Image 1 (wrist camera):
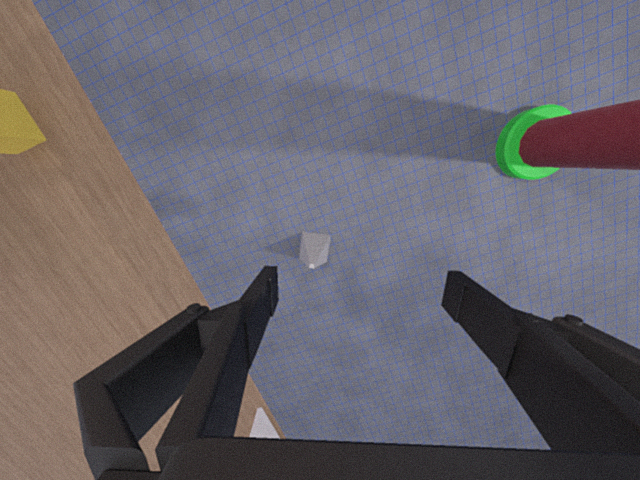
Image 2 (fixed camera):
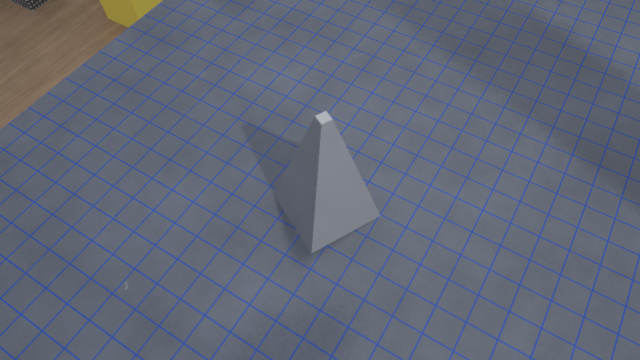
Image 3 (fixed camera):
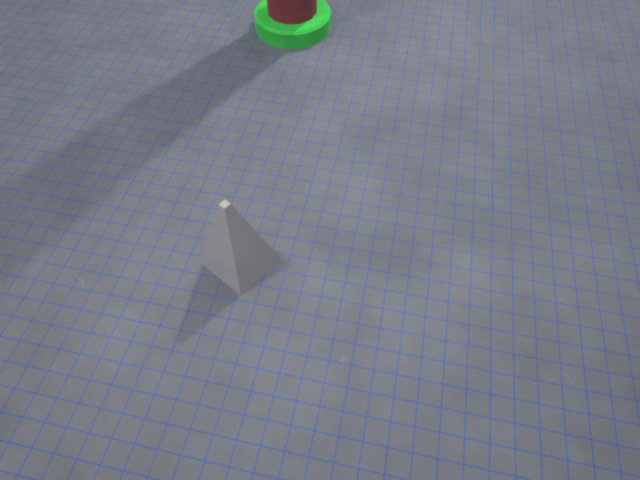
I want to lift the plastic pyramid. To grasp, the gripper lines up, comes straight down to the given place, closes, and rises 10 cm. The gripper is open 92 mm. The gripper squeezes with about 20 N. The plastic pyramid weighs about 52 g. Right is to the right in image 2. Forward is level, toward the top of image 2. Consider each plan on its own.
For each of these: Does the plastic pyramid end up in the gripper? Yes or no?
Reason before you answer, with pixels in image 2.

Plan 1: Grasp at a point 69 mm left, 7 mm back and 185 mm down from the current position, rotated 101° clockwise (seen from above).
Open fingertips: [237, 189] and [406, 119]
Their height above the table: 50 mm
Way in: clear.
The fingers overlap it by 25 mm from their tips.
Width at the pads: 19 mm
Once gripped, the pads press on it about 15° from head-on.
Weight: about 52 g
Center of mass: [325, 183], 0 mm horizontally from the middle of where it's gripped
The pads can hold that.
Answer: Yes

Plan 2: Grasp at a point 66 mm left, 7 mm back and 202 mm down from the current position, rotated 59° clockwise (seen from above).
Open fingertips: [296, 247] and [361, 109]
Their height above the table: 33 mm
Way in: clear.
The fingers overlap it by 42 mm from their tips.
Width at the pads: 38 mm
Once gripped, the pads press on it about 20° from head-on.
Weight: about 52 g
Center of mass: [325, 183], 2 mm horizontally from the middle of where it's gripped
The pads can hold that.
Answer: Yes

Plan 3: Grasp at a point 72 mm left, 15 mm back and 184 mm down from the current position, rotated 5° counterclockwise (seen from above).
Open fingertips: [260, 111] and [391, 228]
Their height above the table: 51 mm
Way in: clear.
The fingers overlap it by 24 mm from their tips.
Width at the pads: 20 mm
Once gripped, the pads press on it about 15° from head-on.
Weight: about 52 g
Center of mass: [325, 183], 3 mm horizontally from the middle of where it's gripped
The pads can hold that.
Answer: Yes

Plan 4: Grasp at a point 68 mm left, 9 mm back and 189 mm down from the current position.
Open fingertips: [275, 106] and [390, 227]
Their height above the table: 46 mm
Way in: clear.
The fingers overlap it by 29 mm from their tips.
Width at the pads: 22 mm
Once gripped, the pads press on it about 15° from head-on.
Weight: about 52 g
Center of mass: [325, 183], 0 mm horizontally from the middle of where it's gripped
The pads can hold that.
Answer: Yes

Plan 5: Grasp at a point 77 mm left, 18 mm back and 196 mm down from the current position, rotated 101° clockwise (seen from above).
Open fingertips: [220, 221] and [390, 149]
Their height above the table: 39 mm
Way in: clear.
The fingers overlap it by 36 mm from their tips.
Width at the pads: 23 mm
Once gripped, the pads press on it about 15° from head-on.
Weight: about 52 g
Center of mass: [325, 183], 5 mm horizontally from the middle of where it's gripped
The pads can hold that.
Answer: Yes
